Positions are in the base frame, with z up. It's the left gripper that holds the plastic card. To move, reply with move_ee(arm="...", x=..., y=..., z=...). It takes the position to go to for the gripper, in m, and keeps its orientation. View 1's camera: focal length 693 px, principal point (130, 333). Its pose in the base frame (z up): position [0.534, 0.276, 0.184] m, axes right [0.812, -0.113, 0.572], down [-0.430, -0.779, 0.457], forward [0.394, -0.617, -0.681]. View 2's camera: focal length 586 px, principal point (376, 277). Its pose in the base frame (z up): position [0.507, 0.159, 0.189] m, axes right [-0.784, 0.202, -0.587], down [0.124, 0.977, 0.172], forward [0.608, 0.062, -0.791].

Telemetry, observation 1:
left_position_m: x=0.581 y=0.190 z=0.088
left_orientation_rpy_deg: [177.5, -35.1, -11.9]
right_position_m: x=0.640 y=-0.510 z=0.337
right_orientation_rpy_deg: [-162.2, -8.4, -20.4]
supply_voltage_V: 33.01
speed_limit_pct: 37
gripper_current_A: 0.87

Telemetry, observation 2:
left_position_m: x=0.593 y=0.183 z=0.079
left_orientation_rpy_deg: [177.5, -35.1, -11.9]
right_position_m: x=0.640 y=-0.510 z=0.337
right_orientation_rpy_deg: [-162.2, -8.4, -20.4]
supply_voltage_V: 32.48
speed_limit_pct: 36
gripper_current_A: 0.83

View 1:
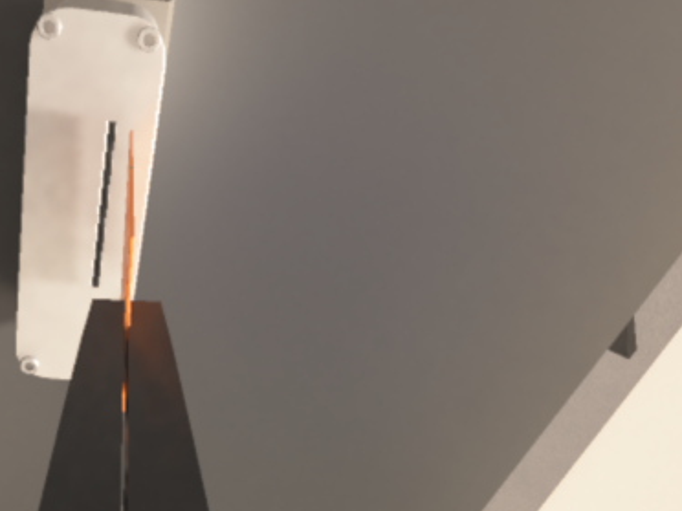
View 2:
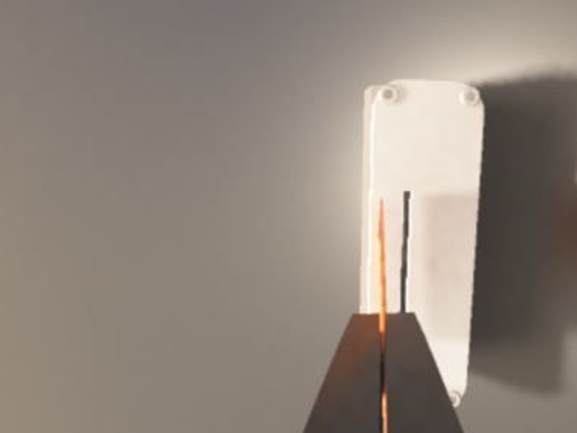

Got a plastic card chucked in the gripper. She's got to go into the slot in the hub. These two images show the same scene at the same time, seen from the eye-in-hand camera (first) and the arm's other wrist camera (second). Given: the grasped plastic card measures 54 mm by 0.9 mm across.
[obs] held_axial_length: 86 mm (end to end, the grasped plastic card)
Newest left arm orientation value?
[177.5, -35.1, -11.9]

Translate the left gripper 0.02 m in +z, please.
move_ee(arm="left", x=0.593, y=0.183, z=0.099)

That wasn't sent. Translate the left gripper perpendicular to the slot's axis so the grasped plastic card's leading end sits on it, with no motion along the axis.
move_ee(arm="left", x=0.587, y=0.184, z=0.075)
